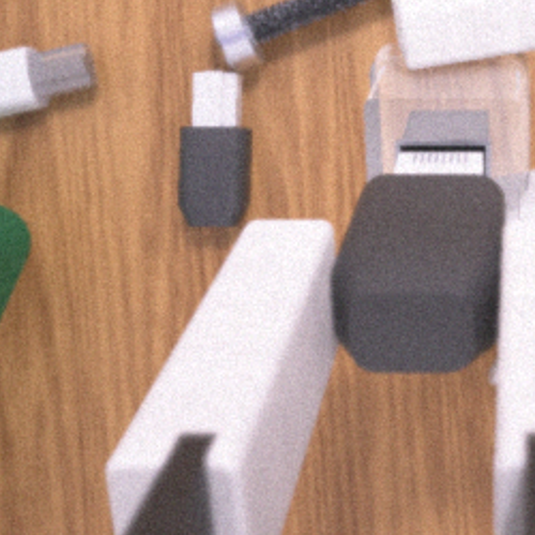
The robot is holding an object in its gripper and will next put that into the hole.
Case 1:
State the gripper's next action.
It's lined up and straight, so slide it straight in.

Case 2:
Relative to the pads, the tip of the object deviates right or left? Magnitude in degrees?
0°

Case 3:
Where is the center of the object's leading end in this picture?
(442, 174)

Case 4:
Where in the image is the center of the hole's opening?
(443, 168)

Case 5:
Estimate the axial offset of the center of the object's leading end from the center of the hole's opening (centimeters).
0.25 cm

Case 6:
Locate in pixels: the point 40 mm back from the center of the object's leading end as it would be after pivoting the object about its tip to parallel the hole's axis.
(413, 323)

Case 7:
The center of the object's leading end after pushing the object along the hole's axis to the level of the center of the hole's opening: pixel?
(443, 167)
